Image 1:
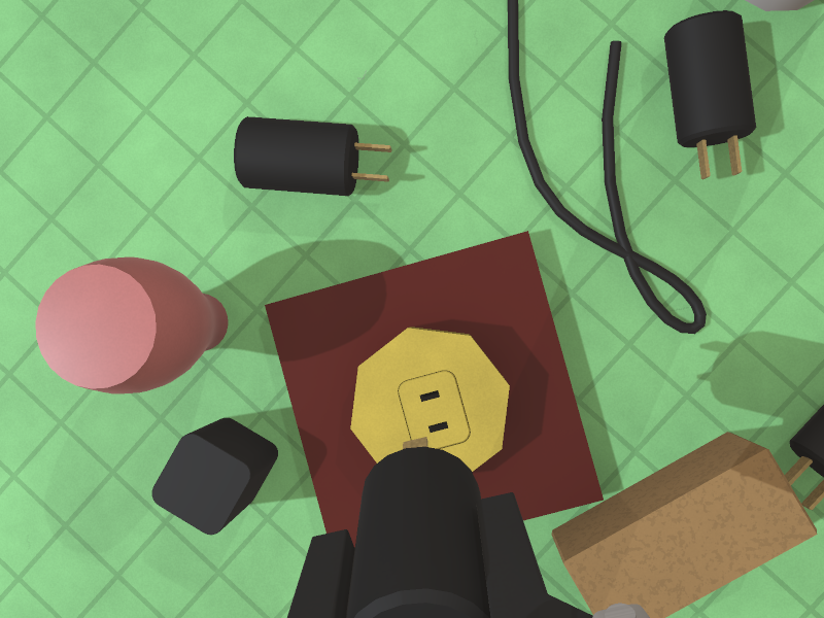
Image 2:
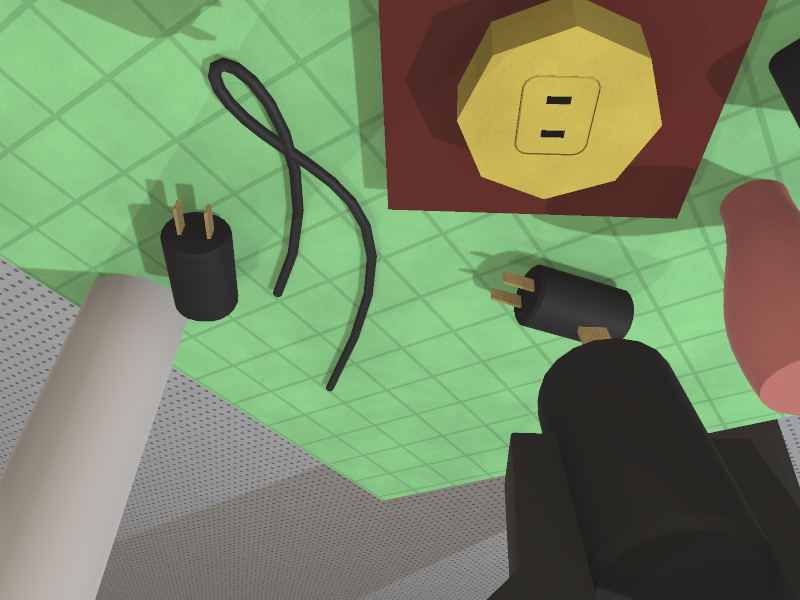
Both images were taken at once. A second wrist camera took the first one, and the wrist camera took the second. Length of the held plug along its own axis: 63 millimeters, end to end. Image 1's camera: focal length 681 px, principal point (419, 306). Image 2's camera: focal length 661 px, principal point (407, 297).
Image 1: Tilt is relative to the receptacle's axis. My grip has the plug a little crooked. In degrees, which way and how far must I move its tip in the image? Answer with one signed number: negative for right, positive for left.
-3°

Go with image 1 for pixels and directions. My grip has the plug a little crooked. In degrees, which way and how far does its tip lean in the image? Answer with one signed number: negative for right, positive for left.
3°

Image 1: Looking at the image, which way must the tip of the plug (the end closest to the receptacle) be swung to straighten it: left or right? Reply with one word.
right

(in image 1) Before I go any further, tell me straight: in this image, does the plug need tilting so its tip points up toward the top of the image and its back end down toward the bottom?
No
